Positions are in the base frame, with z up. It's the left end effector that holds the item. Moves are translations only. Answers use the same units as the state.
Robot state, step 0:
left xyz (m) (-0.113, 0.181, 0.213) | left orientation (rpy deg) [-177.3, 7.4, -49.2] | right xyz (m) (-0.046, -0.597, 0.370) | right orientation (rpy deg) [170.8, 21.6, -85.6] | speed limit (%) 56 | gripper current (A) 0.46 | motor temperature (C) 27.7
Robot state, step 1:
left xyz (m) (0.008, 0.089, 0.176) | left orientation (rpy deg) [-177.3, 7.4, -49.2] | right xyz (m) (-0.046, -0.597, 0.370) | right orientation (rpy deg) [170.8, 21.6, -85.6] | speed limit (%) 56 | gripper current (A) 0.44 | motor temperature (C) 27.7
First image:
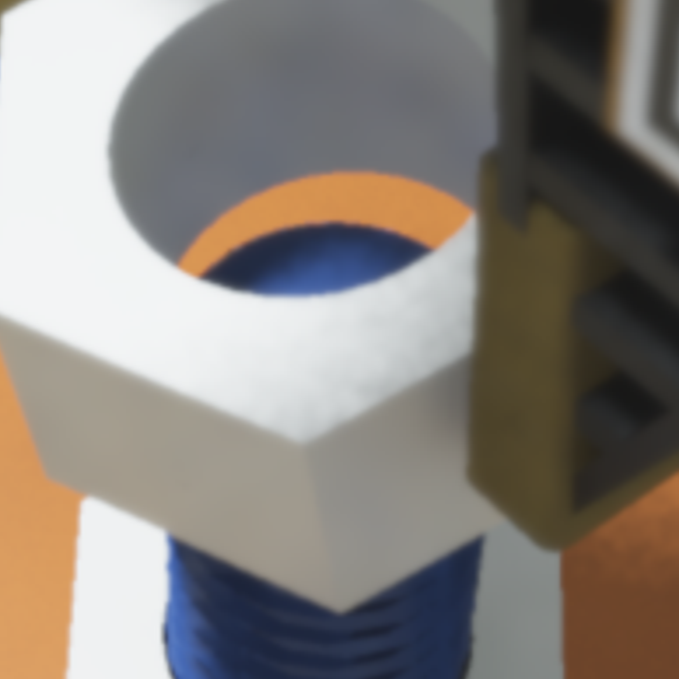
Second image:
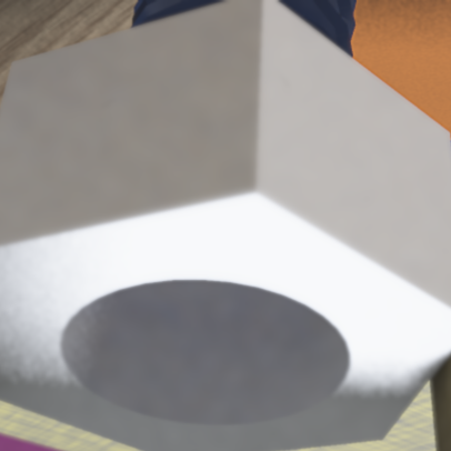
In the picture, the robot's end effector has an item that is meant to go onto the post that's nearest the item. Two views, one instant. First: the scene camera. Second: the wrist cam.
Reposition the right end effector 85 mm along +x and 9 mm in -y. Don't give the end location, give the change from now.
(0.085, -0.009, 0.000)

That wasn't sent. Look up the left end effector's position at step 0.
(-0.113, 0.181, 0.213)

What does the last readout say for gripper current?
0.44 A
